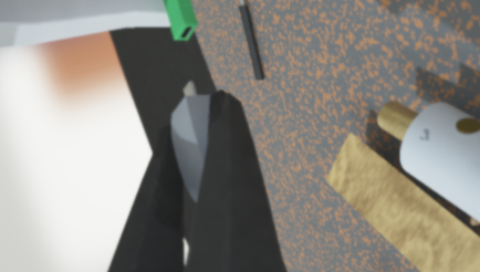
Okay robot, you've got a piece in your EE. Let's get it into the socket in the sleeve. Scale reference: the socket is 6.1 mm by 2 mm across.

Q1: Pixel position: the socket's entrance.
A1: [186, 32]
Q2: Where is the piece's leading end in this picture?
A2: [188, 85]
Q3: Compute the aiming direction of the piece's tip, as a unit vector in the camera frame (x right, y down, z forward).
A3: [-0.28, -0.80, 0.53]
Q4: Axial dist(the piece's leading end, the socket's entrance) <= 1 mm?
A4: no
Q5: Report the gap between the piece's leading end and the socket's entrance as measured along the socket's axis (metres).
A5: 0.019 m
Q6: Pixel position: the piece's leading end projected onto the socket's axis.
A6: [201, 81]
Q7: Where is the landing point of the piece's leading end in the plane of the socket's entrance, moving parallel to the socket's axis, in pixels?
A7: [173, 36]
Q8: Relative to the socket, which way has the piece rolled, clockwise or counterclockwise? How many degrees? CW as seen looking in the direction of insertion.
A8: Can't tell exactly from this view: probably between 21° clockwise and 7° counterclockwise. A closer look or another angle would help.
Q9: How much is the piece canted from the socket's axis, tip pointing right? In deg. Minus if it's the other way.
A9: 0
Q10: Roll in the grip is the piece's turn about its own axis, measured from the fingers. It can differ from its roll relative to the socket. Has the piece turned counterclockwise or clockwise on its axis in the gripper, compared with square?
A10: counterclockwise
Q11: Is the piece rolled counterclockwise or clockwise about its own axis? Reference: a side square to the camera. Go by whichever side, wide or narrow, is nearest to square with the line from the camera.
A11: clockwise
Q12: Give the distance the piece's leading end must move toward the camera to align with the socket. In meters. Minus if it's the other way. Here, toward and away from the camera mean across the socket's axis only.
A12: 0.000
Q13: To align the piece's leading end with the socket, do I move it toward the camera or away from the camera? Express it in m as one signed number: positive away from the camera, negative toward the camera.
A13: 0.000
